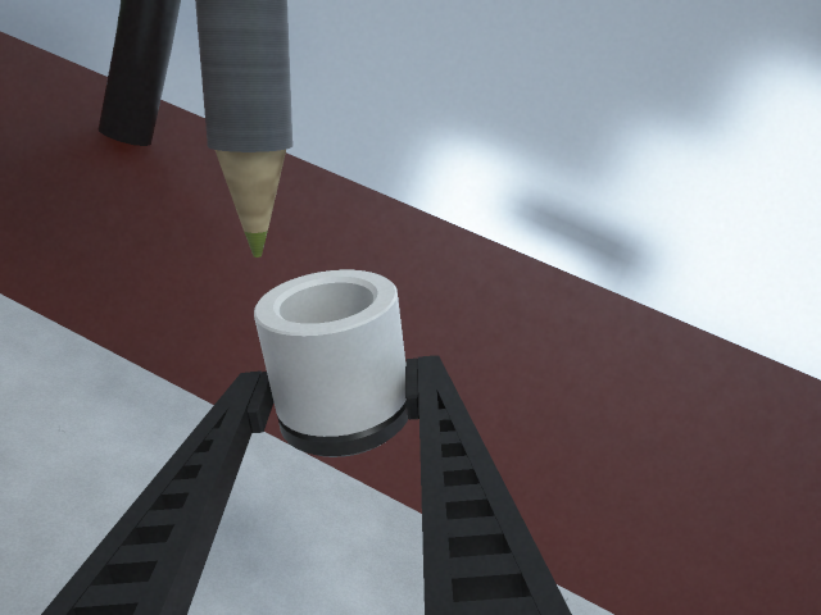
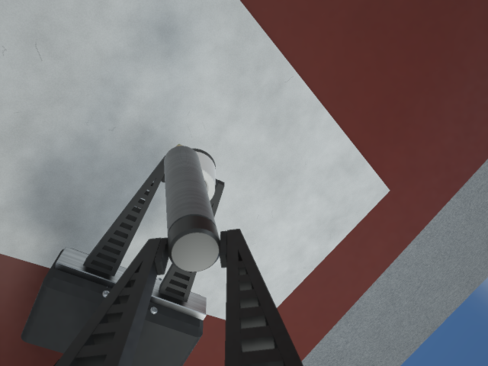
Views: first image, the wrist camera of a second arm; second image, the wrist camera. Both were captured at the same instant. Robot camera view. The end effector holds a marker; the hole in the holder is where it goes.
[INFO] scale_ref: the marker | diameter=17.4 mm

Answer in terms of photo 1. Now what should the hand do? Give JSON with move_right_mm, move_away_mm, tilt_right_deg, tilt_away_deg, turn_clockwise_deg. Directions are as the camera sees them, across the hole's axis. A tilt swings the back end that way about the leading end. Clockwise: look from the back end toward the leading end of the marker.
{"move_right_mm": 12.0, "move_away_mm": -25.4, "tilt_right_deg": -8, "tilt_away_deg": -4, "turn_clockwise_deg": 0}

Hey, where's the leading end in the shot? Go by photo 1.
(257, 256)

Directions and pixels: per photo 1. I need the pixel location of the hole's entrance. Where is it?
(325, 298)

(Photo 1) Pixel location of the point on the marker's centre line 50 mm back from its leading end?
(242, 10)

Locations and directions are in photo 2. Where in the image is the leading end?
(179, 145)

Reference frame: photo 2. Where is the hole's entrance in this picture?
(191, 188)

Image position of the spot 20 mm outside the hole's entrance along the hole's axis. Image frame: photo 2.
(188, 205)

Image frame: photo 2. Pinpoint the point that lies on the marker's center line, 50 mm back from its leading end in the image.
(185, 184)

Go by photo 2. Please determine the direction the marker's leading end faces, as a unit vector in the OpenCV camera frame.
[-0.20, -0.43, 0.88]

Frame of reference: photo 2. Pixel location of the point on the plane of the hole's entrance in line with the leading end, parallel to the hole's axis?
(179, 144)

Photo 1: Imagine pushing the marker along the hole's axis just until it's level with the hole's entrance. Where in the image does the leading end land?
(258, 262)
